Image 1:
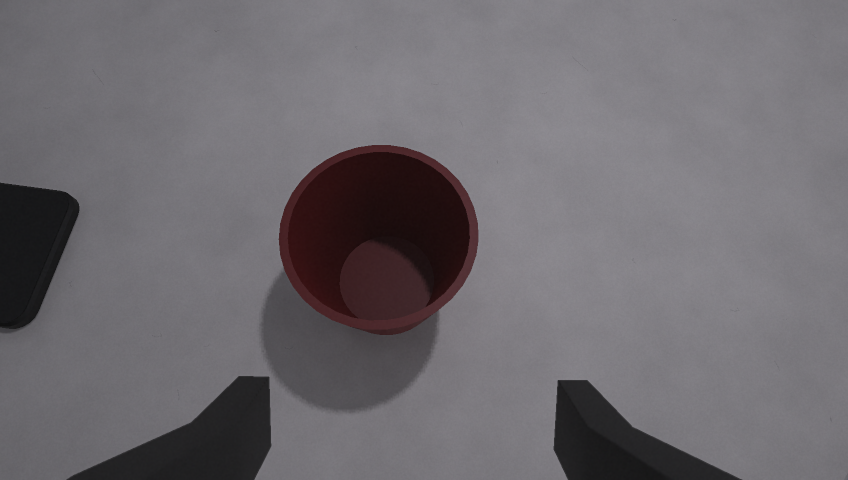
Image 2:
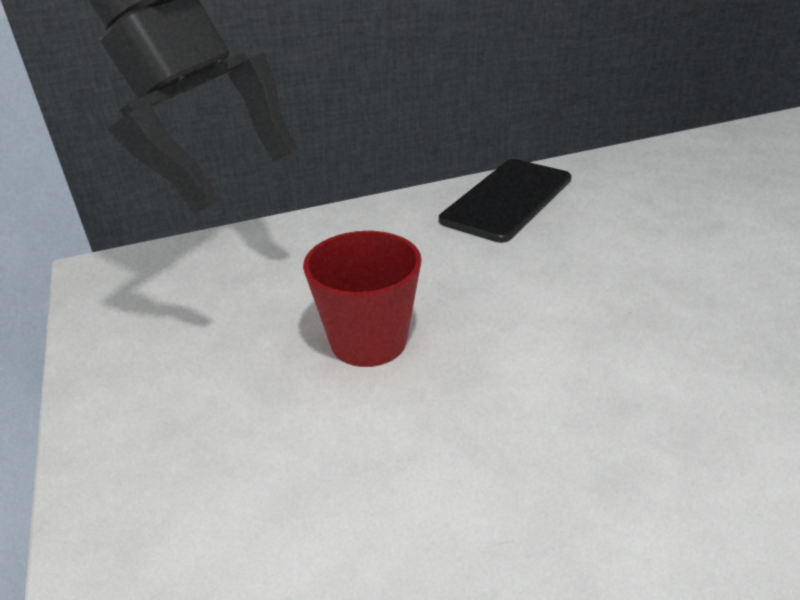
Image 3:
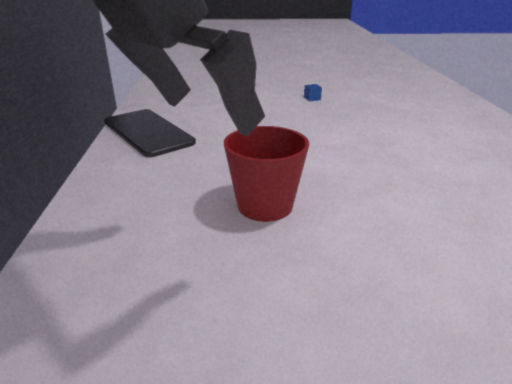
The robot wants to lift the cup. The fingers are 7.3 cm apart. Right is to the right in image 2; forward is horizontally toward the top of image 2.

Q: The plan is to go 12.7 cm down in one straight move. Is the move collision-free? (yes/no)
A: no
